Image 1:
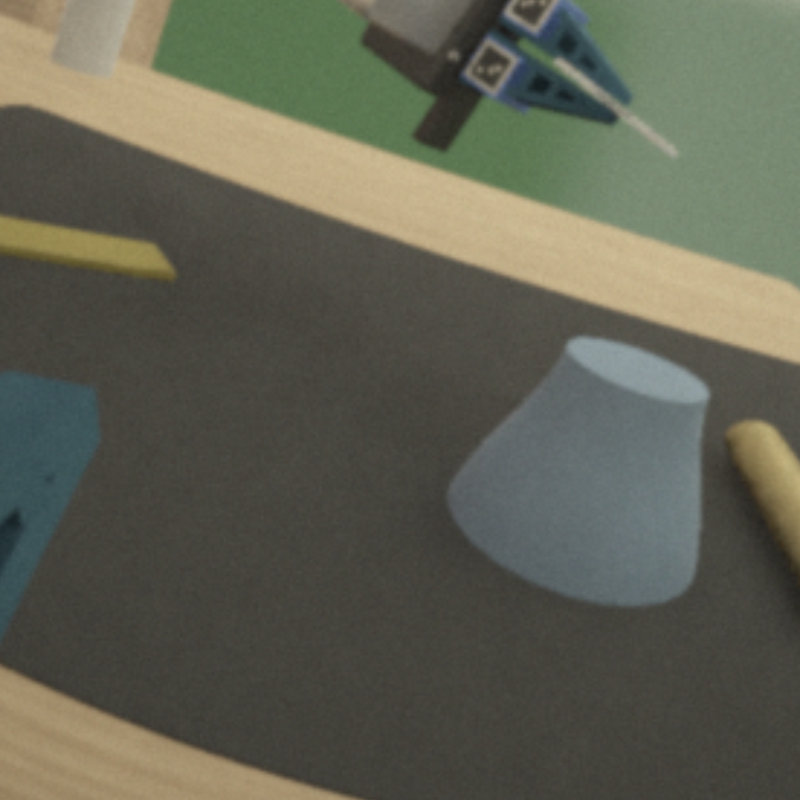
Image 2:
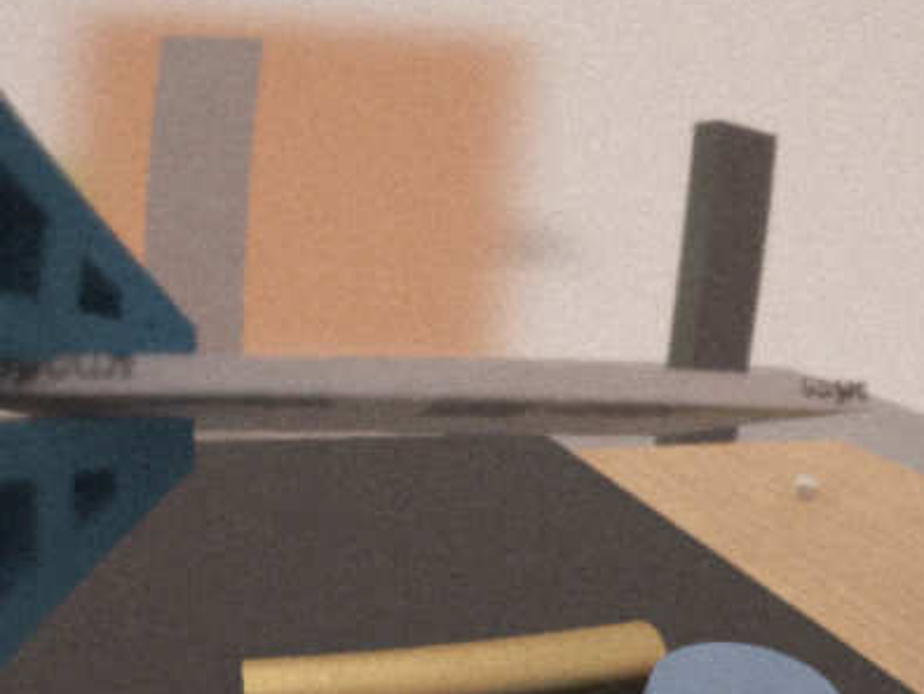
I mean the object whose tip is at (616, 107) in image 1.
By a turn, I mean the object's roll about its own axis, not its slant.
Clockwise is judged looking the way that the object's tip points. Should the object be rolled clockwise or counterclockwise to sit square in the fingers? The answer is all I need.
Clockwise

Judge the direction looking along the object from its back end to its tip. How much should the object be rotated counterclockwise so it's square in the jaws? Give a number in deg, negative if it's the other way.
-4

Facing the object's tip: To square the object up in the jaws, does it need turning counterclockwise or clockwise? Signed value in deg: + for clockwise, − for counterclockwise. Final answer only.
-4

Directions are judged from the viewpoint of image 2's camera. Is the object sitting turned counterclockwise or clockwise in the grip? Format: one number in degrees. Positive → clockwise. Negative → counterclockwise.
-4
